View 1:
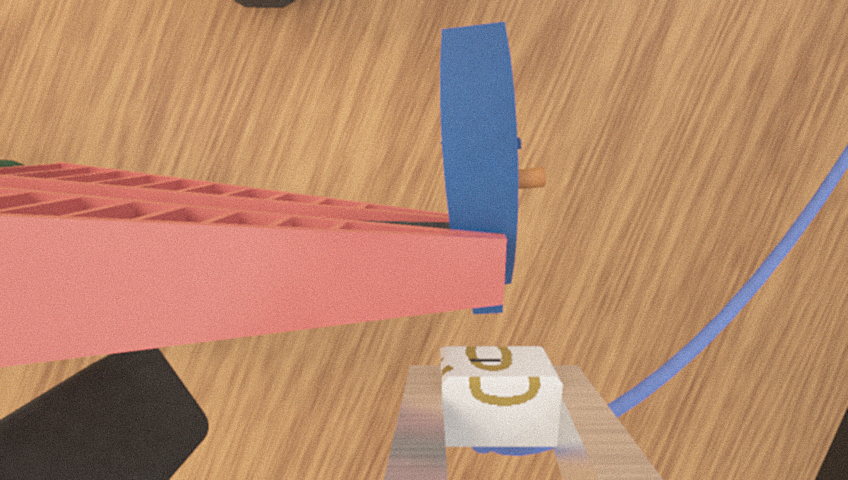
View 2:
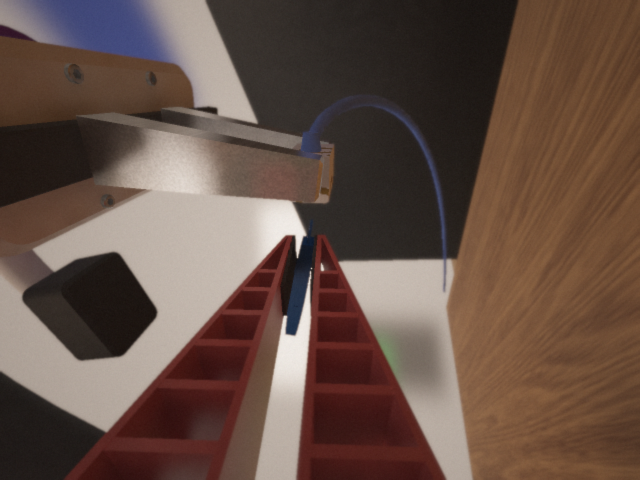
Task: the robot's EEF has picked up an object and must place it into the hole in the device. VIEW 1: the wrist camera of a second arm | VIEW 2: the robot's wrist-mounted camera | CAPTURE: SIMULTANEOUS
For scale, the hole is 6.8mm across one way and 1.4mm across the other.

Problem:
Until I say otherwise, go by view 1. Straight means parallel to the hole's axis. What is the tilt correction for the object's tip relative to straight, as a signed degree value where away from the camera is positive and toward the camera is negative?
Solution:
-11°
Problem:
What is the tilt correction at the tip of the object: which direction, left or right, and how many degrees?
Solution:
Left, 4°
